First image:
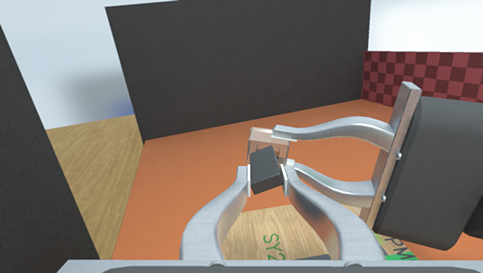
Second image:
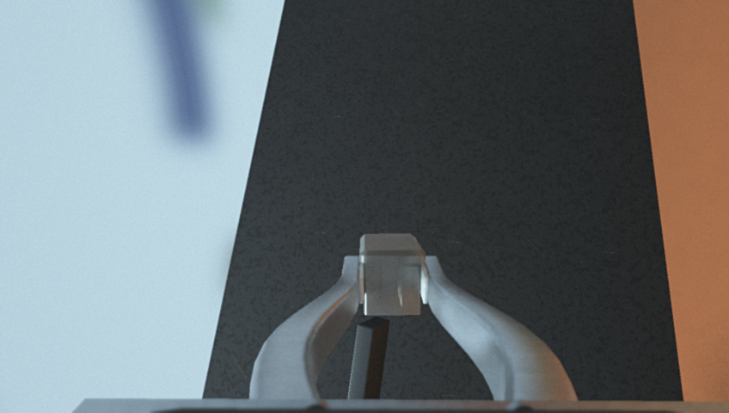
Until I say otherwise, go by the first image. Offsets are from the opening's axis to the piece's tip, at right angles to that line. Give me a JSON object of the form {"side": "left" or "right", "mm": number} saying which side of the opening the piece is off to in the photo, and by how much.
{"side": "left", "mm": 3.5}

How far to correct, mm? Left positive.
-3.5 mm

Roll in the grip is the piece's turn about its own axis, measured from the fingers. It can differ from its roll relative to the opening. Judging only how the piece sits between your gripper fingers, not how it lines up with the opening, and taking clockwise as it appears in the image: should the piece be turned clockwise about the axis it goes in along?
Yes

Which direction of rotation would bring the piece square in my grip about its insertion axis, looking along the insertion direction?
Clockwise

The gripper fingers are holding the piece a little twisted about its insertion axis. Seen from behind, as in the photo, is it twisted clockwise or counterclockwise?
Counterclockwise

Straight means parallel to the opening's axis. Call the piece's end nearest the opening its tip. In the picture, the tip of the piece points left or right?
left

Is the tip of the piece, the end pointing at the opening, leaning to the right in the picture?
No

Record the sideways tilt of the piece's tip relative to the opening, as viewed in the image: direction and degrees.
Left, 7°

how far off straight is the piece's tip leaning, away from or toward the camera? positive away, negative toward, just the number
+8°

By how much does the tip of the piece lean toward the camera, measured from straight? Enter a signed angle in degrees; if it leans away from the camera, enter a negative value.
-8°

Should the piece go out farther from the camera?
Yes

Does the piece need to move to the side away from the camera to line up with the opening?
Yes

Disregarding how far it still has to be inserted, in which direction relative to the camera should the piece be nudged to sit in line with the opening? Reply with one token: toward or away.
away

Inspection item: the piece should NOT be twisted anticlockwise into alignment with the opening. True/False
True

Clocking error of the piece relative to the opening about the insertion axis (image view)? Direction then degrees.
CCW 28 deg
